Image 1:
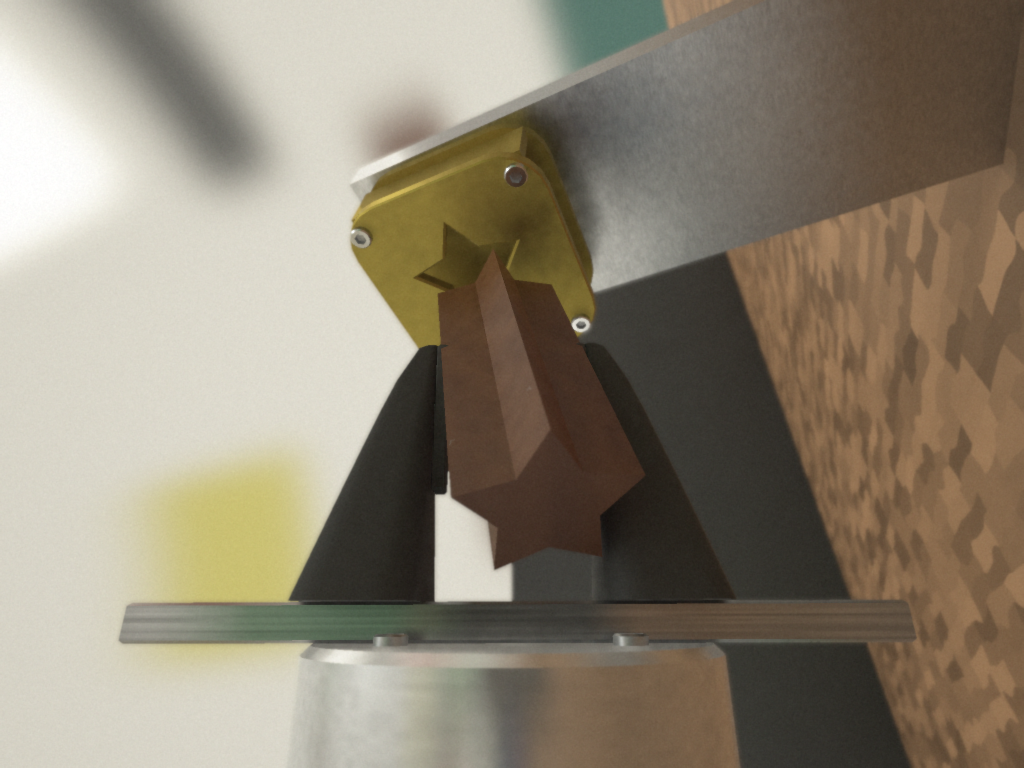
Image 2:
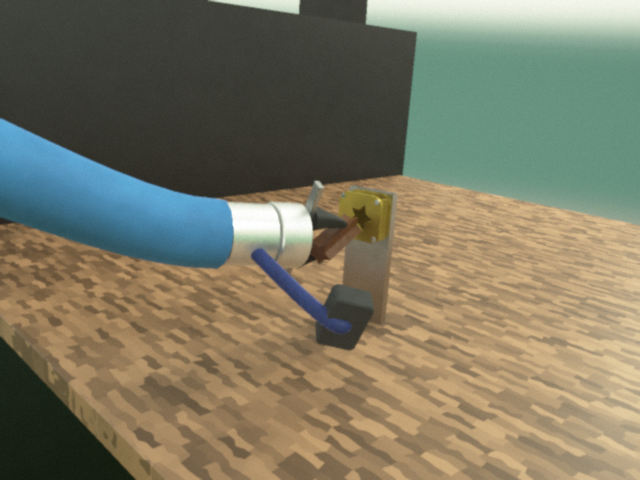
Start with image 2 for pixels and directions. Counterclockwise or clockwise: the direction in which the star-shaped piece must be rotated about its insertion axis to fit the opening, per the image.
counterclockwise
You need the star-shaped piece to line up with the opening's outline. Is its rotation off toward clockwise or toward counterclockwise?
It's off toward clockwise.
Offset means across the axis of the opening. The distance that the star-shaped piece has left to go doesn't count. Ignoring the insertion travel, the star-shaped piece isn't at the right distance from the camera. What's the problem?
It's too far from the camera.
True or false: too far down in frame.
True
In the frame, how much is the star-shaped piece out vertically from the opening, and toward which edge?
4 mm, toward the bottom edge
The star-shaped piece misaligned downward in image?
Yes
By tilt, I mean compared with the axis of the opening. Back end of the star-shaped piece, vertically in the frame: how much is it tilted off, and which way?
16°, down
